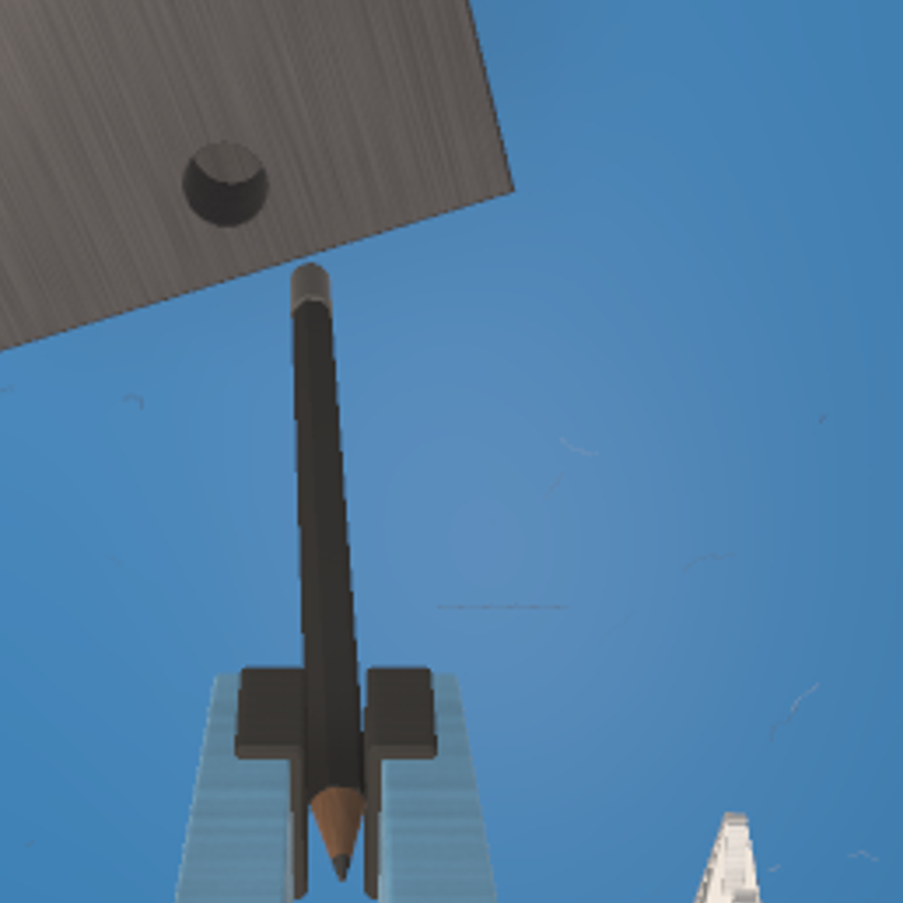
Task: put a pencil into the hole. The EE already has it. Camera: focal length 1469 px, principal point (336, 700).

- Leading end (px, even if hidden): (309, 279)
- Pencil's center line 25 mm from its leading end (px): (313, 346)
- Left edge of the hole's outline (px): (183, 183)
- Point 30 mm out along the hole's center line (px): (218, 255)
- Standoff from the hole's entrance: 8.1 mm
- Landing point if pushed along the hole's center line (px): (309, 260)
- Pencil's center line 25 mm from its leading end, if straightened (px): (310, 342)

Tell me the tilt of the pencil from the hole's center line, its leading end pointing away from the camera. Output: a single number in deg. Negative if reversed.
-2

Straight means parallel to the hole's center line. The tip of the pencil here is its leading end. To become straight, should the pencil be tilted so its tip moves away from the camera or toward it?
It should be tilted so its tip moves away from the camera.

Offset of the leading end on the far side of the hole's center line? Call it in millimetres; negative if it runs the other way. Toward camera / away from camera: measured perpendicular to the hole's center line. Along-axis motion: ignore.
13.3

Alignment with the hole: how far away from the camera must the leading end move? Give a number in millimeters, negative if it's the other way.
-13.3

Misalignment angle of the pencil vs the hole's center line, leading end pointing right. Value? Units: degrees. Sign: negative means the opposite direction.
-1

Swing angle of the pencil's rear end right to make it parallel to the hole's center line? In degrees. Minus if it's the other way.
-1
